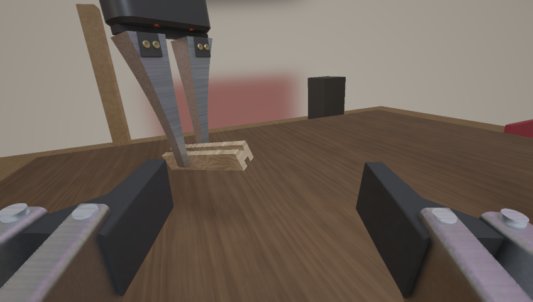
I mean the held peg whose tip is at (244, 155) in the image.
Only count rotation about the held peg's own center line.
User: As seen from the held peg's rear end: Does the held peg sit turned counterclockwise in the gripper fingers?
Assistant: no
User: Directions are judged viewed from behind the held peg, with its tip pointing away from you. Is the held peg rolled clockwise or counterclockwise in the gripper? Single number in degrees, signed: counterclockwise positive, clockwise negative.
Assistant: -21
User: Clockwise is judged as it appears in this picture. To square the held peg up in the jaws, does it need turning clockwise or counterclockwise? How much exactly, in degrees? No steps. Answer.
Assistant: clockwise, 21°
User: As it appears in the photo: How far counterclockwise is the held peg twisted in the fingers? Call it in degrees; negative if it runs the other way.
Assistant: 21
